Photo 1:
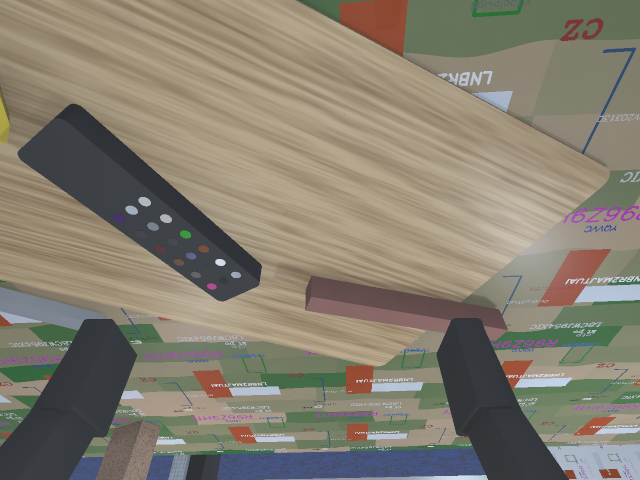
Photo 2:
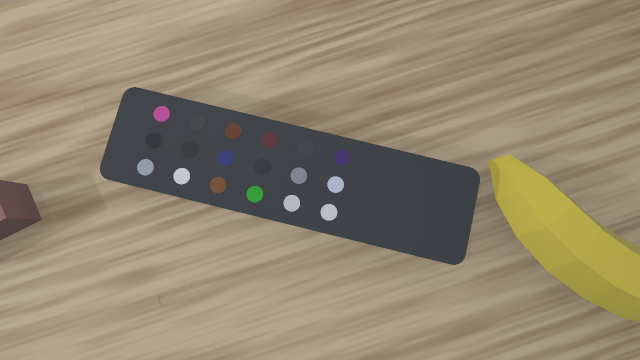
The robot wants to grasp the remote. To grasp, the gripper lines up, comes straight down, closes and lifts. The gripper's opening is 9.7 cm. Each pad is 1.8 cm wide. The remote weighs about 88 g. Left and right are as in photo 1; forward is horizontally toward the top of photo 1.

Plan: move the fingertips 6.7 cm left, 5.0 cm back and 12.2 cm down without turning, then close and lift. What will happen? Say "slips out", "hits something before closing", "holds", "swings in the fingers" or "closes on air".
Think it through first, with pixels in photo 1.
Open fingertips: (121, 210) and (273, 210)
Their height above the table: 0.8 cm
Way in: a finger hits the remote at (109, 206).
Answer: hits something before closing

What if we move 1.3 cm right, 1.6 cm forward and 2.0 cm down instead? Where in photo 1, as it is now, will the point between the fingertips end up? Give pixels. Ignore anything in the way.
(325, 254)

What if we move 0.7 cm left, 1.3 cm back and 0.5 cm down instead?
(268, 344)
